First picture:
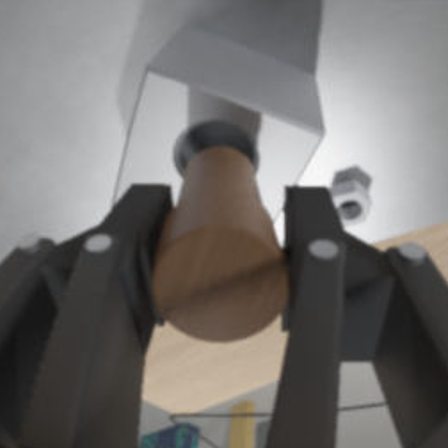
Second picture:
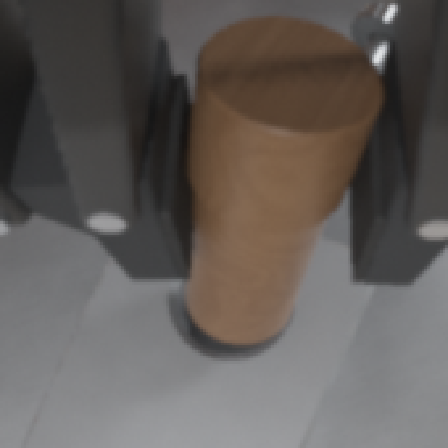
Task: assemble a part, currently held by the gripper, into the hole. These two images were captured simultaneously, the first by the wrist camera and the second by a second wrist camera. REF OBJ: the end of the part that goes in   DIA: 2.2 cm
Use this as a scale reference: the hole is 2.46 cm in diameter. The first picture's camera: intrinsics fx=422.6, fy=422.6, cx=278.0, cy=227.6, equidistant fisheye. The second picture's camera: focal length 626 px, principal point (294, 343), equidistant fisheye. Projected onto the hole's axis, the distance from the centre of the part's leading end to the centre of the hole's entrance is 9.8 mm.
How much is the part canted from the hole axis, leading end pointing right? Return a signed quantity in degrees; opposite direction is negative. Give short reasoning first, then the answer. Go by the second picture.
Leading end at (240, 295)
50 mm back along its center line: (281, 116)
If it were straight, that would be at (223, 198)
The difference has a component of 54.6 px right
At about 7.62 px/mm, that's 54.6 / 7.62 = 7.2 mm
Its back end leans asin(7.2 / 50) = 8° that way, so its leading end points left
Answer: -8
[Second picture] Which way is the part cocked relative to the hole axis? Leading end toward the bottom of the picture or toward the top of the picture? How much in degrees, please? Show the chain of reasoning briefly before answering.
Leading end at (240, 295)
50 mm back along its center line: (281, 116)
If it were straight, that would be at (223, 198)
The difference has a component of 90.6 px toward the top of the picture
At about 6.7 px/mm, that's 90.6 / 6.7 = 13.5 mm
Its back end leans asin(13.5 / 50) = 16° that way, so its leading end points toward the bottom of the picture
Answer: Down, 16°
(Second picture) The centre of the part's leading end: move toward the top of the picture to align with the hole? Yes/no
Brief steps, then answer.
Leading end at (240, 295), hole at (231, 297)
Gap along the axis ≈ 9.8 mm
Pushed straight in, it lands at (241, 306)
Its miss has a component of 8.8 px toward the bottom of the picture
Scale that way ≈ 4.45 px/mm
Offset = 8.8 / 4.45 = 2.0 mm
Answer: Yes
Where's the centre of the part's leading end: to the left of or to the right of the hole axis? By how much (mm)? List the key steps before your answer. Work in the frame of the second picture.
Leading end at (240, 295), hole at (231, 297)
Gap along the axis ≈ 9.8 mm
Pushed straight in, it lands at (241, 306)
Its miss has a component of 10.8 px right
Scale that way ≈ 4.57 px/mm
Offset = 10.8 / 4.57 = 2.4 mm
Answer: Right, 2.4 mm
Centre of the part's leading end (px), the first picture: (219, 182)
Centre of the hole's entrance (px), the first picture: (215, 159)
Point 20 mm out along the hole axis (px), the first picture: (206, 197)
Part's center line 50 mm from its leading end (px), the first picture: (220, 265)
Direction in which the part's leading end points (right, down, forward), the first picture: [-0.13, -0.41, 0.90]
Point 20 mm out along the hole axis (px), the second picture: (225, 271)
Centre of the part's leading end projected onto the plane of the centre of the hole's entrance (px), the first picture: (223, 164)
